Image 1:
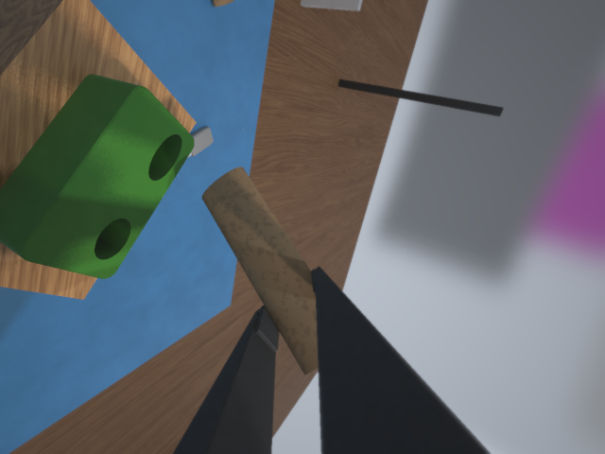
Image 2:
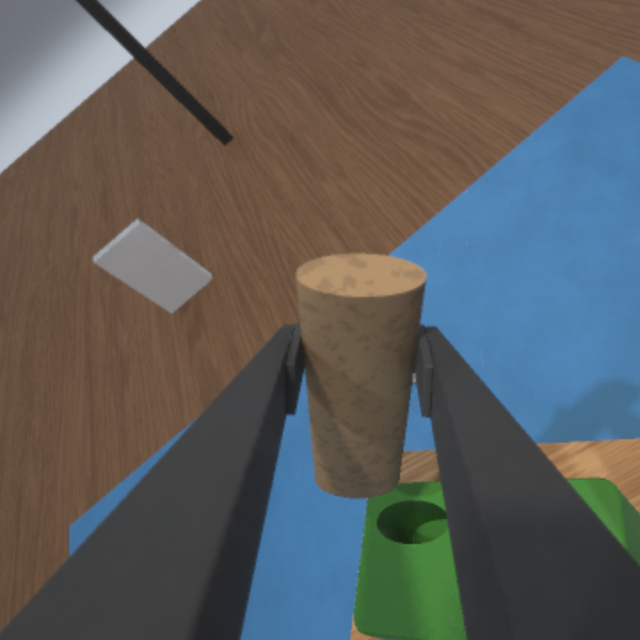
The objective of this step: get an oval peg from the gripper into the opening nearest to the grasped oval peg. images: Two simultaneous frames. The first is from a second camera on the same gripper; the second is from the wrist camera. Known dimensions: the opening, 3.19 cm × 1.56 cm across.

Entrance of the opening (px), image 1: (165, 157)
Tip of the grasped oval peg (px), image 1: (222, 183)
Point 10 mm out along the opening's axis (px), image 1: (177, 161)
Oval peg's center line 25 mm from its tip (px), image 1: (244, 219)
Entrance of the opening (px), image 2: (411, 521)
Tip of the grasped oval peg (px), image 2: (357, 479)
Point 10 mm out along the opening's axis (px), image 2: (399, 515)
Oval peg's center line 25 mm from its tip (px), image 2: (357, 444)
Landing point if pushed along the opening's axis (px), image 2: (416, 512)
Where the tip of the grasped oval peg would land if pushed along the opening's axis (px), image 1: (167, 162)
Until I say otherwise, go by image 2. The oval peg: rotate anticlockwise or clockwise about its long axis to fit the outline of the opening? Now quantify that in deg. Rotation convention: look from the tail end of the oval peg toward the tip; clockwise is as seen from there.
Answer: Clockwise, 10°
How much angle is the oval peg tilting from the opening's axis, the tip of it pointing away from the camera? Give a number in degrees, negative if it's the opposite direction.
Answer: 26
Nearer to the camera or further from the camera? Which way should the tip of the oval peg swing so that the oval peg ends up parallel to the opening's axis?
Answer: Nearer
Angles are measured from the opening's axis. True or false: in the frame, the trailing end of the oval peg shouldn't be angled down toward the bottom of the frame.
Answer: False
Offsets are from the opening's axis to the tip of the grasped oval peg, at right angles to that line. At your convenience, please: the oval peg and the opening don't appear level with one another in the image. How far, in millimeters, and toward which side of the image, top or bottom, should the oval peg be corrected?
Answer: Toward the bottom, 3.7 mm
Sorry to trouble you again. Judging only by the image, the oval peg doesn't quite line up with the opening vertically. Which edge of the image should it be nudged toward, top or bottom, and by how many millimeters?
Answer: Bottom, 3.7 mm
